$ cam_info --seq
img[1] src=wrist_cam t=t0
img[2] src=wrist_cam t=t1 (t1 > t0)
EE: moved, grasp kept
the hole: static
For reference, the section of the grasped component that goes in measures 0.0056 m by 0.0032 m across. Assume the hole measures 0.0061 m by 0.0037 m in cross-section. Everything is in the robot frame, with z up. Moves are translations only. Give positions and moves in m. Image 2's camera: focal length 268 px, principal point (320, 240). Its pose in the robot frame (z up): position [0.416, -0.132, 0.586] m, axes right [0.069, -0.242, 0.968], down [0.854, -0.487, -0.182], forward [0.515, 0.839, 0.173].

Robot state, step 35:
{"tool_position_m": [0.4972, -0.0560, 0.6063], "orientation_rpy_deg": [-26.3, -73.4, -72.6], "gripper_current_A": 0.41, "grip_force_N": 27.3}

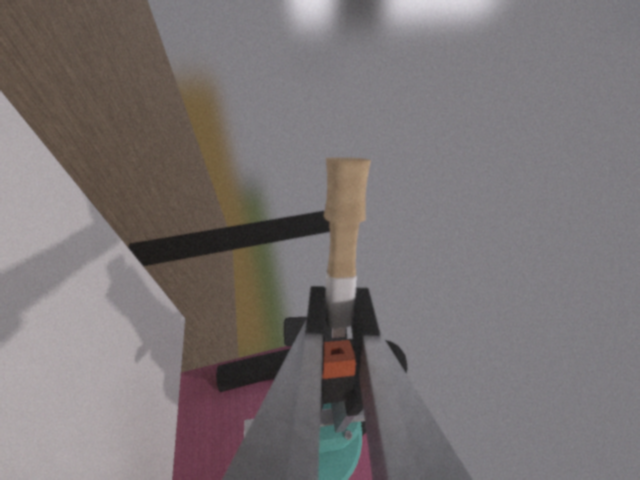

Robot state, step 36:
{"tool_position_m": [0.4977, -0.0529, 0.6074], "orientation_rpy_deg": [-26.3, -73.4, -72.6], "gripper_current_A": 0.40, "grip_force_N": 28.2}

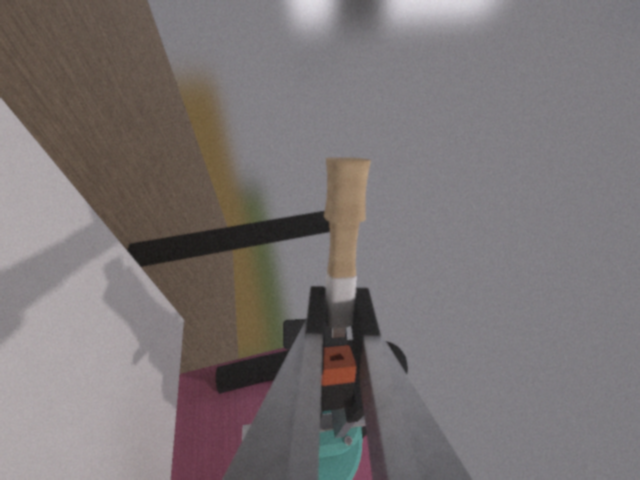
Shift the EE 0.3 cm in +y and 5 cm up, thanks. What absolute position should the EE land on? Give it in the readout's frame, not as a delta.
[0.4977, -0.0499, 0.6574]
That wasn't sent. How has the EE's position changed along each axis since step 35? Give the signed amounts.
[0.0005, 0.0031, 0.0011]
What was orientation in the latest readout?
[-26.3, -73.4, -72.6]
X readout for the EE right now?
0.4977
